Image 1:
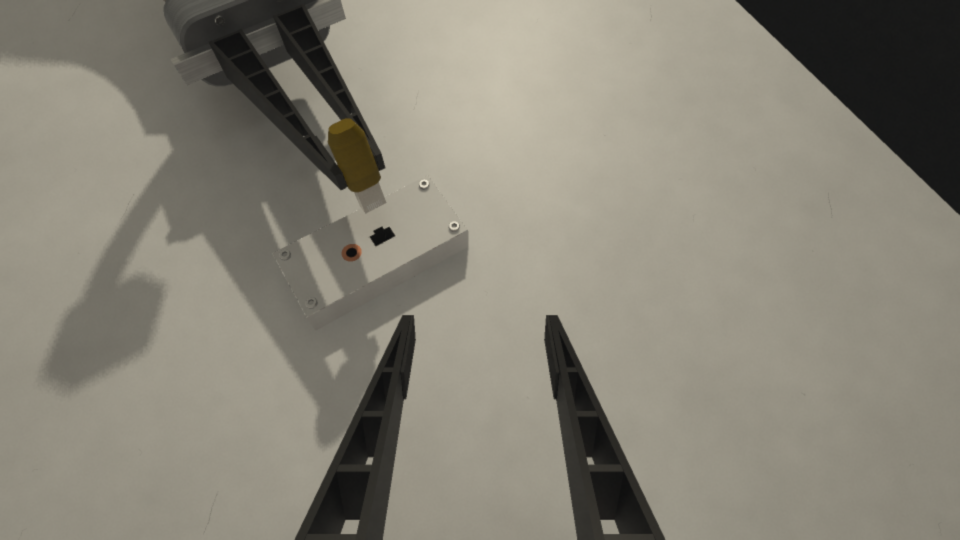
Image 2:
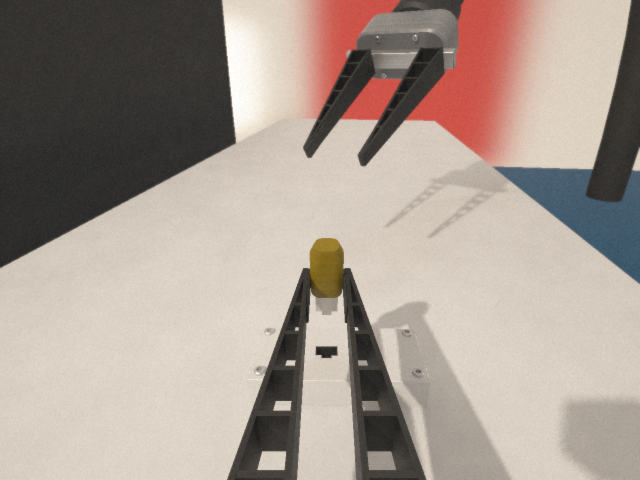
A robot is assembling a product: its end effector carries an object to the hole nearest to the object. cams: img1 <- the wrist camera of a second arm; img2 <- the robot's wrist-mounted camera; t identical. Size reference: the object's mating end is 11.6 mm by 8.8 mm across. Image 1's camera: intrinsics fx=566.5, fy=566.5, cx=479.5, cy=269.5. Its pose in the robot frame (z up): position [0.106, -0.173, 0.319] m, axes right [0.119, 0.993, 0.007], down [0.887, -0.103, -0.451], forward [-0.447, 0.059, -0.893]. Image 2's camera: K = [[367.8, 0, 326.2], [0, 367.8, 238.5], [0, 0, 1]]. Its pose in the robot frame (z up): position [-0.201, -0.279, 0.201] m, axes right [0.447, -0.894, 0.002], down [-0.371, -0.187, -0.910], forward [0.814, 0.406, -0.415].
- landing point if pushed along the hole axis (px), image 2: (326, 350)
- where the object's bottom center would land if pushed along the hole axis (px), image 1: (382, 236)
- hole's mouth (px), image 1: (382, 236)
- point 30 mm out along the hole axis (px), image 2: (326, 307)
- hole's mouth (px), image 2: (326, 350)
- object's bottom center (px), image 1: (373, 205)

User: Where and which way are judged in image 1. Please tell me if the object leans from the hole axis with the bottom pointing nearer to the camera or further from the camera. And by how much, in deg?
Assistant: 17° nearer
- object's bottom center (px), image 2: (326, 307)
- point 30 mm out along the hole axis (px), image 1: (373, 205)
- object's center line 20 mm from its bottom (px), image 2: (326, 282)
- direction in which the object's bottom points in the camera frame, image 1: [0.16, 0.65, 0.74]
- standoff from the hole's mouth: 30.3 mm

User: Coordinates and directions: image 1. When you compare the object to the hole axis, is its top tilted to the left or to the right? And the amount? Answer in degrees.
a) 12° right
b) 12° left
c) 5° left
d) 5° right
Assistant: c
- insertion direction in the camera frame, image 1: [-0.01, 0.45, 0.89]
